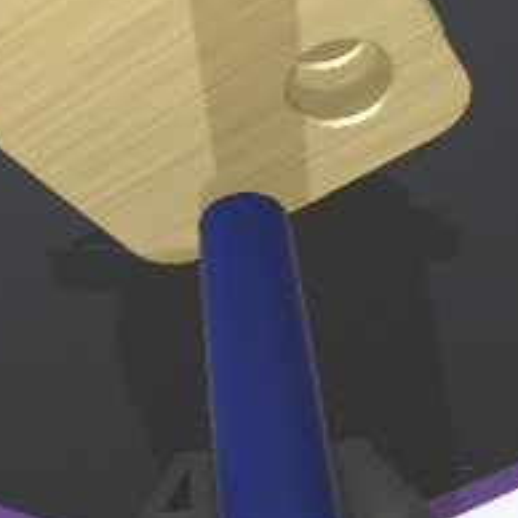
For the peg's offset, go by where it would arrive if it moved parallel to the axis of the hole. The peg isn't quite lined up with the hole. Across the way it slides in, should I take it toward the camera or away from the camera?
toward

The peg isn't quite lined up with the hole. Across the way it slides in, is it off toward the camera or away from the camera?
away

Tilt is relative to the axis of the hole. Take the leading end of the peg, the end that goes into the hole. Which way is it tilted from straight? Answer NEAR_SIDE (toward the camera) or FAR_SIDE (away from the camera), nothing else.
FAR_SIDE

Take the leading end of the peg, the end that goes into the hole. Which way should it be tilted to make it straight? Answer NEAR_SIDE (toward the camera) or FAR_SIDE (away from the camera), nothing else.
NEAR_SIDE

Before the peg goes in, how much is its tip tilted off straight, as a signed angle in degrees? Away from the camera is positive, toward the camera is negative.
+5.6°

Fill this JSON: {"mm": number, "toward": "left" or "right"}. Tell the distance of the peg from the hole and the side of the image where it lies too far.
{"mm": 24.6, "toward": "left"}

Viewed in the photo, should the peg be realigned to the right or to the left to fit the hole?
Right

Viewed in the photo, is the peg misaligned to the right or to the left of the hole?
Left
